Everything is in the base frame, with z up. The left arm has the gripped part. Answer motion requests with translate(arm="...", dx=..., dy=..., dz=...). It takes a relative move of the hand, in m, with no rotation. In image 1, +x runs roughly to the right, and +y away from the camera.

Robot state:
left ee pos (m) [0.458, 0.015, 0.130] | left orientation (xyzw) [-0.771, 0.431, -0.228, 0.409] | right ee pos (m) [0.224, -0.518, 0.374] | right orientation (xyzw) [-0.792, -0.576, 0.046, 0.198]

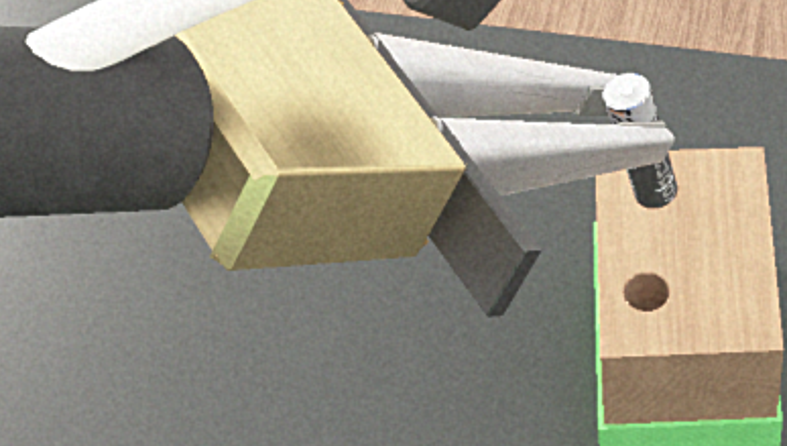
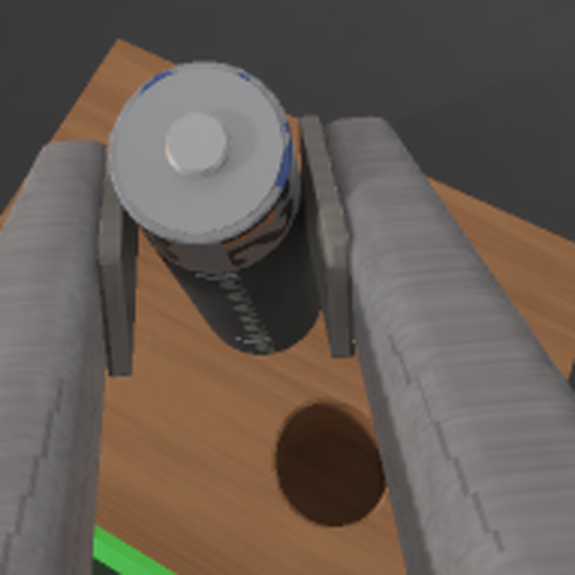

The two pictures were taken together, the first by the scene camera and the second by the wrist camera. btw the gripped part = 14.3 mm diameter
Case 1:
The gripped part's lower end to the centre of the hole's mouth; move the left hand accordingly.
translate(arm="left", dx=-0.004, dy=-0.012, dz=-0.039)
